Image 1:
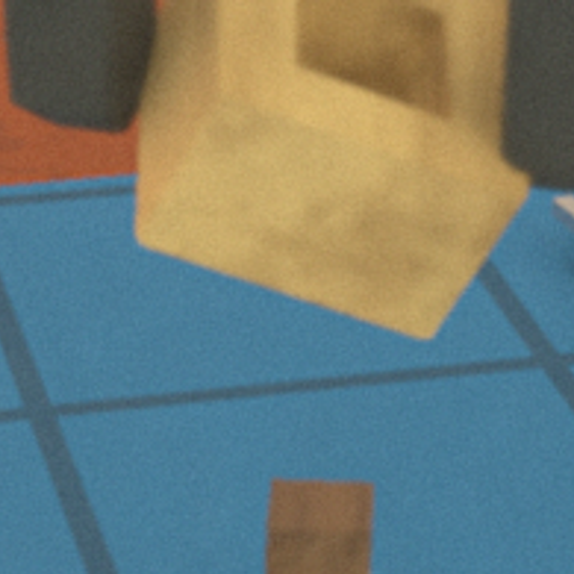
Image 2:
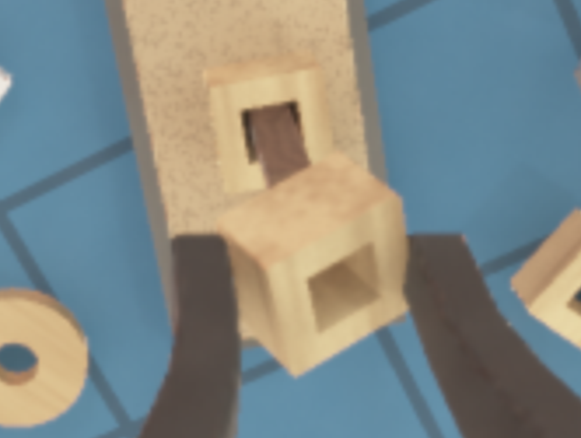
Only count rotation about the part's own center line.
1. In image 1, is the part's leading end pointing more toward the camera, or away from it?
Away
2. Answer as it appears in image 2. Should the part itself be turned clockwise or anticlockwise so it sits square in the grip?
Clockwise
